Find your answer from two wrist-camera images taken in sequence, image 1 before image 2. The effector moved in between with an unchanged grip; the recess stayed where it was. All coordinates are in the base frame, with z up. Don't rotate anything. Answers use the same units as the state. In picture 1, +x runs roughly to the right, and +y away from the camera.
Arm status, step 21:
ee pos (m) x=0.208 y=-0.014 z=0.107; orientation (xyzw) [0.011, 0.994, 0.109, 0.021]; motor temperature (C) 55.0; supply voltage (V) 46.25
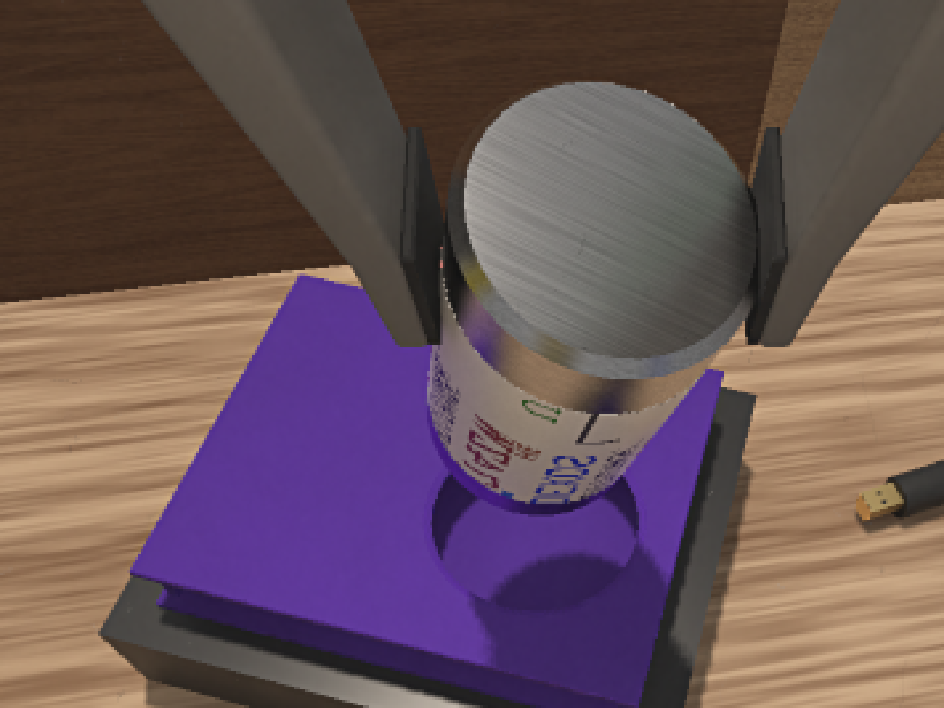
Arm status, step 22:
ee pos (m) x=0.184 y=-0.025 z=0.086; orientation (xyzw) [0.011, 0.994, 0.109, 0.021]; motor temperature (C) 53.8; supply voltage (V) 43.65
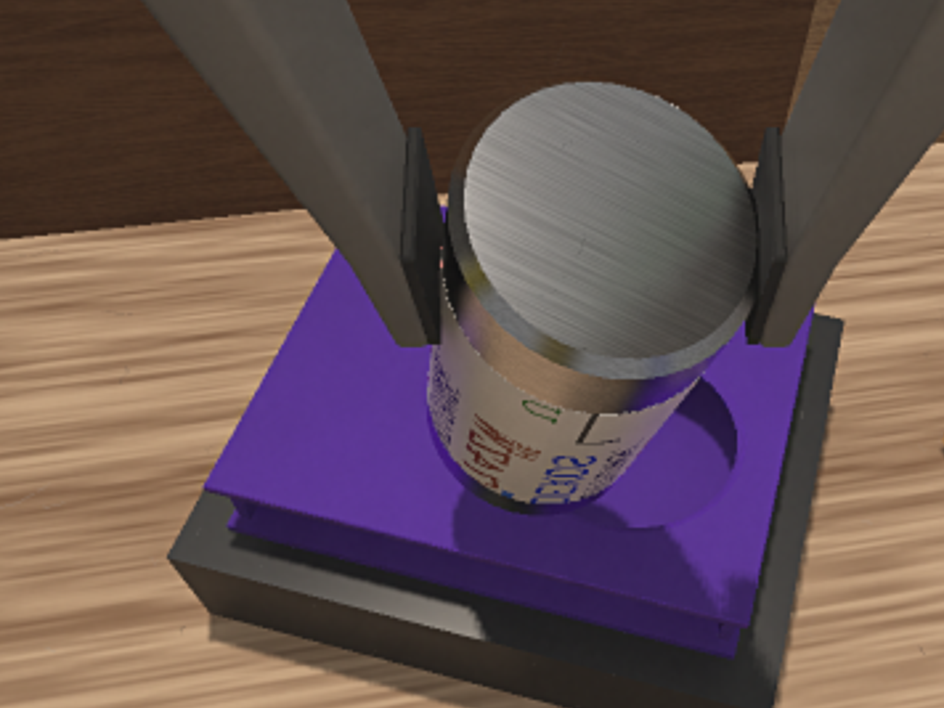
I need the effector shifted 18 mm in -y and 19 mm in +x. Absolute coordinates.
x=0.203 y=-0.043 z=0.086
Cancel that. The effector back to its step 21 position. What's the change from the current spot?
x=0.024 y=0.011 z=0.021
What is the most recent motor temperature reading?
53.8 C
